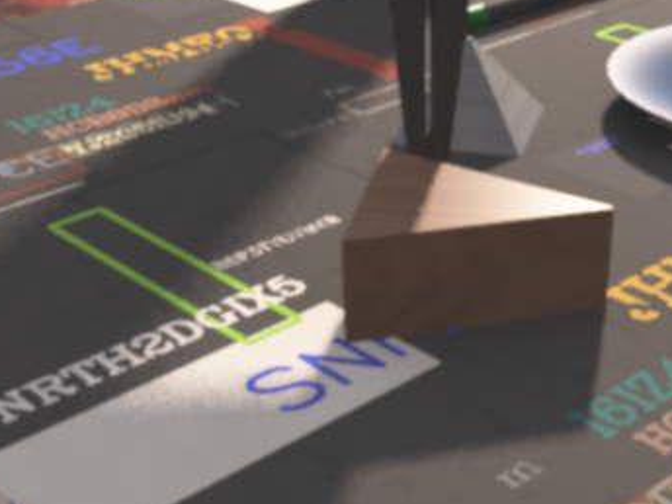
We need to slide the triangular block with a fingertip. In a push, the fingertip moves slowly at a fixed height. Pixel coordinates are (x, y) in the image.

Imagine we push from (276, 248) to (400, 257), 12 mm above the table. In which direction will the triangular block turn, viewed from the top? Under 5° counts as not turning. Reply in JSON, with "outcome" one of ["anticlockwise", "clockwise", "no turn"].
{"outcome": "no turn"}
